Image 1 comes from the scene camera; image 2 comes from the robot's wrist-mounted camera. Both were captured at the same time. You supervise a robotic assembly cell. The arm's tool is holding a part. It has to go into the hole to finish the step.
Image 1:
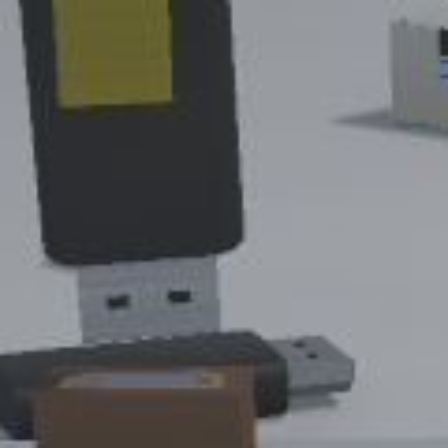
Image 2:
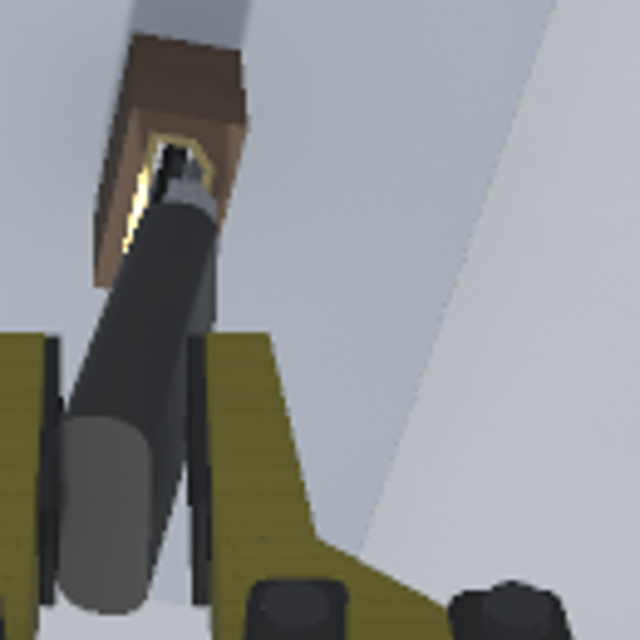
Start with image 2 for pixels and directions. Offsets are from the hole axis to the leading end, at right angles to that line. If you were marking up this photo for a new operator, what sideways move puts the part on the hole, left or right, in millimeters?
Left, 2.2 mm
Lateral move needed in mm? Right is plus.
-2.2 mm
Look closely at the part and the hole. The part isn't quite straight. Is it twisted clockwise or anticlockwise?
anticlockwise
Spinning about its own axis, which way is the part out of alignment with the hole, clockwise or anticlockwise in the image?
It's out anticlockwise.
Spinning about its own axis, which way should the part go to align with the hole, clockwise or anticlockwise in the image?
It should go clockwise.
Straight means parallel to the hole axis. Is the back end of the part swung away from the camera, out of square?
No
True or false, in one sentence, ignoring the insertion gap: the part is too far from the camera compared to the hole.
True, it is too far from the camera.
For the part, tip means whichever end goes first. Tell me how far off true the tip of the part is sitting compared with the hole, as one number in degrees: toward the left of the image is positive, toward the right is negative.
-11.2°
